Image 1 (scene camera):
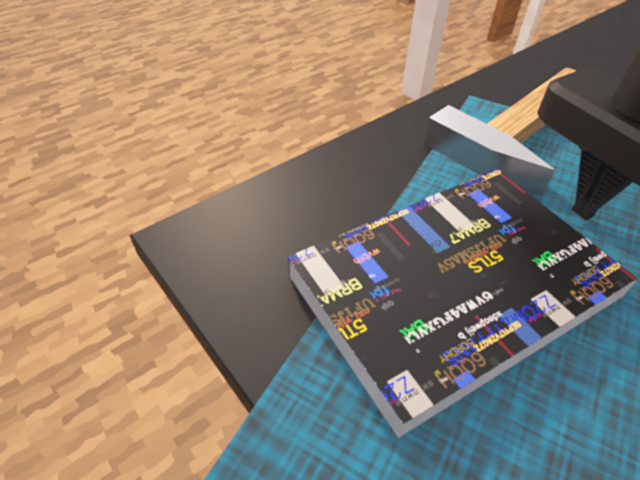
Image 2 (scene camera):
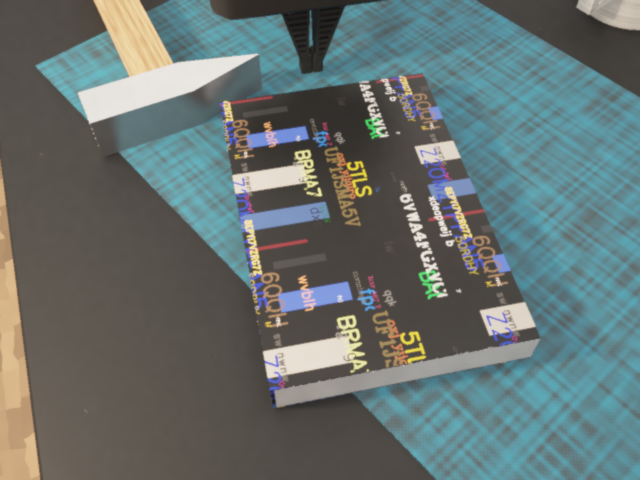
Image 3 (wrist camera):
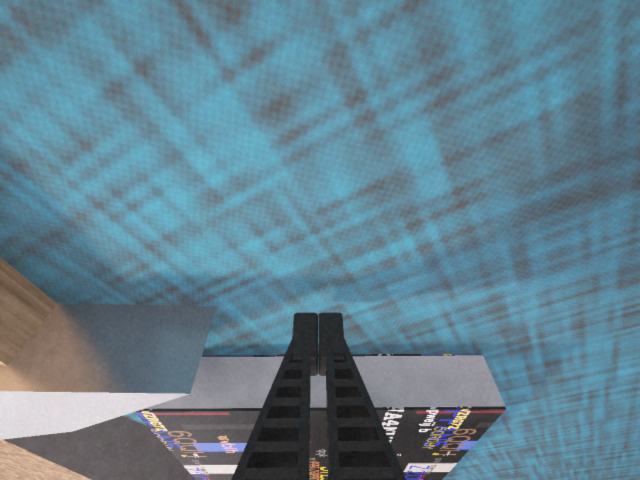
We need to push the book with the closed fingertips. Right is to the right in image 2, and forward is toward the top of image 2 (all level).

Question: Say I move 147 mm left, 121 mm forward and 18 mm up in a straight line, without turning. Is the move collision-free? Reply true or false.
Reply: true
